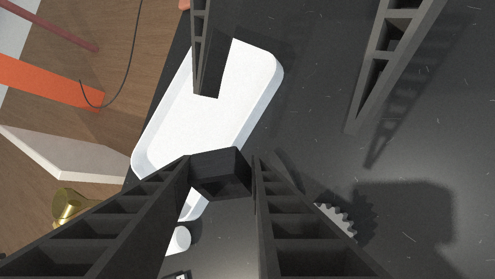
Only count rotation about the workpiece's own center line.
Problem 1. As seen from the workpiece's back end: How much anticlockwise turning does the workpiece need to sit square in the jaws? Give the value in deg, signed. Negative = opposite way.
-21
